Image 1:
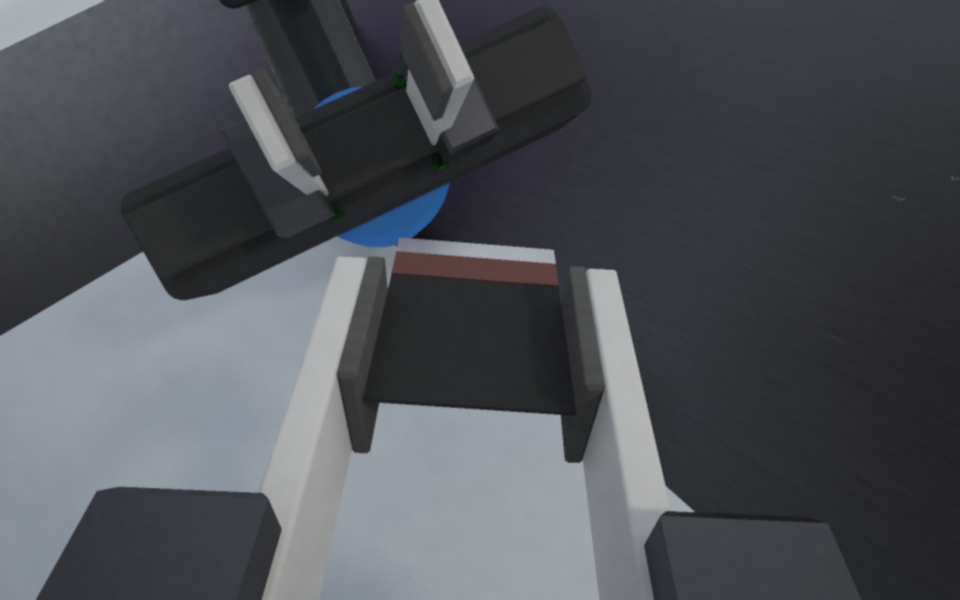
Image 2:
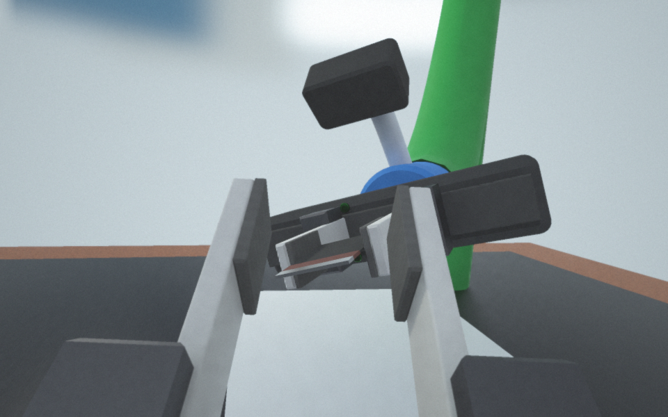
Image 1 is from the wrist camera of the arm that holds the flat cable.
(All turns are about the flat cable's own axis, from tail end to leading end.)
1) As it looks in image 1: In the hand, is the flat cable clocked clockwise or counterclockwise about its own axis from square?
Clockwise
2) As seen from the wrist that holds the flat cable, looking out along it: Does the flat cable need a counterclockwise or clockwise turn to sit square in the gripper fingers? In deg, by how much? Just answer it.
2° counterclockwise
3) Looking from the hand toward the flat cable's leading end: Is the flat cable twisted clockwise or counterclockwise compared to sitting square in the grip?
Clockwise
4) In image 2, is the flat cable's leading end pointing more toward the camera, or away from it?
Toward
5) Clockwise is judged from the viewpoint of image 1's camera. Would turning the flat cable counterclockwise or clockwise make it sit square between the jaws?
Counterclockwise
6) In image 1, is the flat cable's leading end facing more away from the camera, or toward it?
Away
